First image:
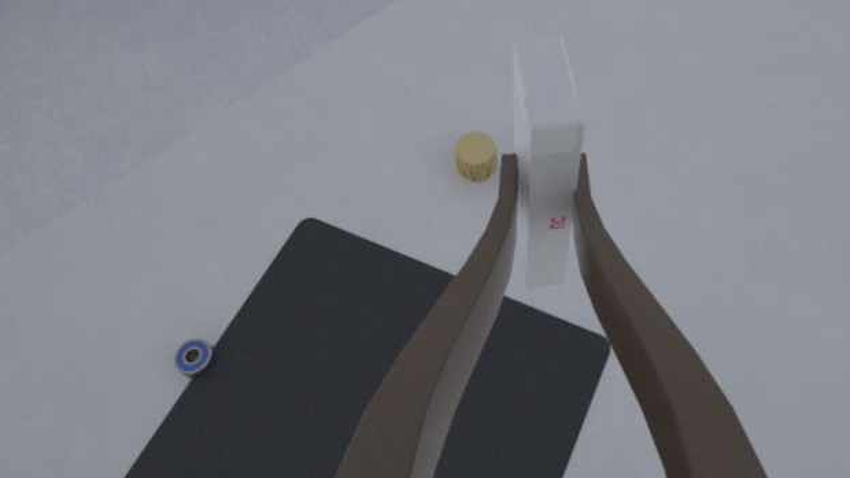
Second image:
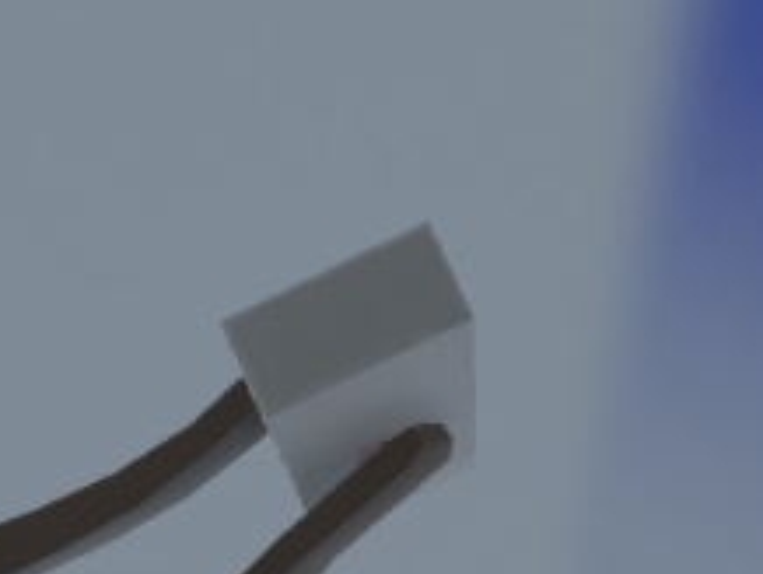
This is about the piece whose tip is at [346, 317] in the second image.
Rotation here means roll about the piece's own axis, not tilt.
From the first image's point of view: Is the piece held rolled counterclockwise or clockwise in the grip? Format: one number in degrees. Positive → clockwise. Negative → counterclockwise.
-9
